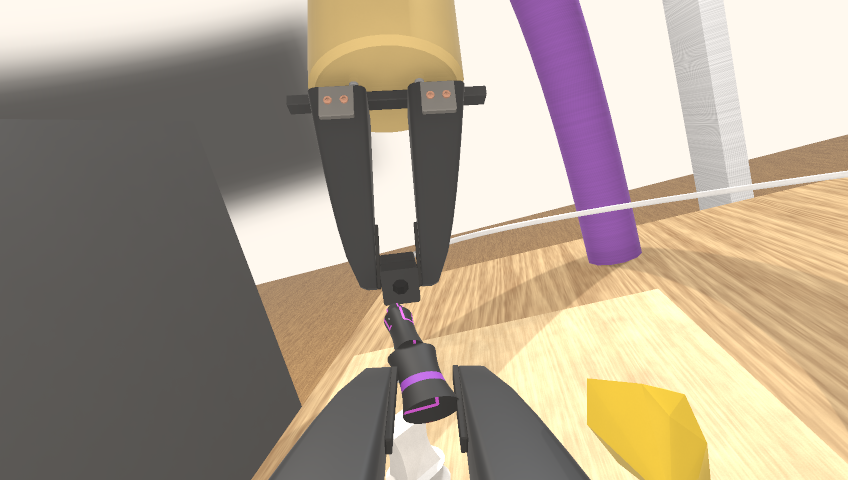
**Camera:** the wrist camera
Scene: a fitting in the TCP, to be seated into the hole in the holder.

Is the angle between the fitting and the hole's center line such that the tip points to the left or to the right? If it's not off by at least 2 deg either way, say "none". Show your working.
Tip at (395, 310)
50 mm back along its center line: (422, 384)
If it were straight, that would be at (402, 386)
The difference has a component of 20.9 px to the right
At about 3.47 px/mm, that's 20.9 / 3.47 = 6.0 mm
Its tail end leans asin(6.0 / 50) = 7° that way, so its tip points to the left
Answer: Left

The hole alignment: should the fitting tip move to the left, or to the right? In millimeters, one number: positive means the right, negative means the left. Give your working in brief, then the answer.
Tip at (395, 310), hole at (400, 286)
Gap along the axis ≈ 29.9 mm
Pushed straight in, it lands at (392, 281)
Its miss has a component of 7.6 px to the left
Scale that way ≈ 2.22 px/mm
Offset = 7.6 / 2.22 = 3.4 mm
Answer: 3.4

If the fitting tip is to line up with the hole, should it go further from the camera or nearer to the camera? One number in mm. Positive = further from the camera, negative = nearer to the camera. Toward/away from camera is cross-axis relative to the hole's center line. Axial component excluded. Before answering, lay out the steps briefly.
Tip at (395, 310), hole at (400, 286)
Gap along the axis ≈ 29.9 mm
Pushed straight in, it lands at (392, 281)
Its miss has a component of 6.4 px nearer to the camera
Scale that way ≈ 2.05 px/mm
Offset = 6.4 / 2.05 = 3.1 mm
Answer: 3.1

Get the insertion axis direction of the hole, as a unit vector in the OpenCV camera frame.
[-0.10, -0.29, 0.95]

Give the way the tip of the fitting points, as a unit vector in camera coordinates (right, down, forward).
[-0.22, -0.29, 0.93]
